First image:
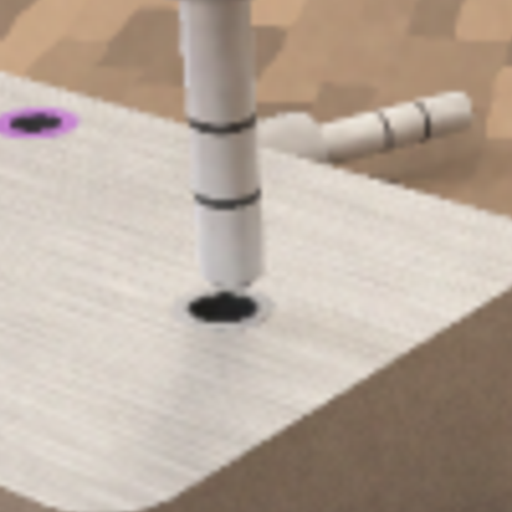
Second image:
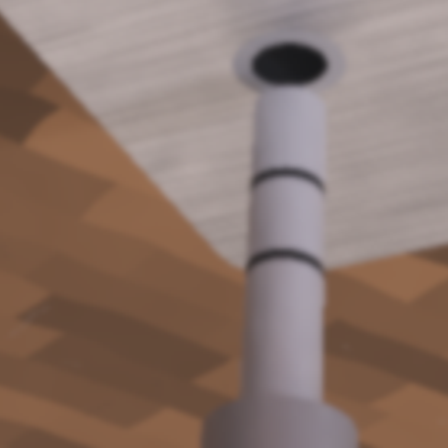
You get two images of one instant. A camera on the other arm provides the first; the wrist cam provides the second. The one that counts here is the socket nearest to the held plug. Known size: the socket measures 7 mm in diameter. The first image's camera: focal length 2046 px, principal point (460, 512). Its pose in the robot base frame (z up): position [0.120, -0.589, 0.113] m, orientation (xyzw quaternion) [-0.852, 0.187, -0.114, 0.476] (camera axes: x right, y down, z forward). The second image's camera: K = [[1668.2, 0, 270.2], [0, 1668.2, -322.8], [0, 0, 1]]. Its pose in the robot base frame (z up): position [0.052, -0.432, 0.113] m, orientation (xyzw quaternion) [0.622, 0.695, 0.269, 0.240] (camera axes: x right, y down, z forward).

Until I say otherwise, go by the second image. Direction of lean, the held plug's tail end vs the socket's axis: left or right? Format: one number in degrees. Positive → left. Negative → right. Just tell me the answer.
2.1
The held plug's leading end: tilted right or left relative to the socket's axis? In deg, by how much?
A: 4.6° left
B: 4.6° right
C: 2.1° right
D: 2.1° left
C
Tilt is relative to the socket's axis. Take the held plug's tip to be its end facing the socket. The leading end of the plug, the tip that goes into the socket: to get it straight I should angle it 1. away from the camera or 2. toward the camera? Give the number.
2
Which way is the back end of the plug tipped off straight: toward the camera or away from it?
The back end is tipped toward the camera.
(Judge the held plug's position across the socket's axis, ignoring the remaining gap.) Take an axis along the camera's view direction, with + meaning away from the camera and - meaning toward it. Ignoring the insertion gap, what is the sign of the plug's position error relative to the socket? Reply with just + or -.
+
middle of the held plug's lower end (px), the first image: (232, 279)
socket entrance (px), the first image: (223, 308)
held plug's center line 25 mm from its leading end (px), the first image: (216, 32)
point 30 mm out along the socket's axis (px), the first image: (208, 6)
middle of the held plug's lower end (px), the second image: (290, 99)
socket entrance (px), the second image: (289, 64)
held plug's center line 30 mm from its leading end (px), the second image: (279, 433)
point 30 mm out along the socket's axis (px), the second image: (293, 396)
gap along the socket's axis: 2.8 mm
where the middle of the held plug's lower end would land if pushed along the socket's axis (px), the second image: (289, 72)
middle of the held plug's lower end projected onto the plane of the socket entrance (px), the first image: (234, 305)
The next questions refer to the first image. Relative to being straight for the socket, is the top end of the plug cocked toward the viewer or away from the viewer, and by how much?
Toward the viewer, 2.8°
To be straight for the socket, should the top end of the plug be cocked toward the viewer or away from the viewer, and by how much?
Away from the viewer, 2.8°
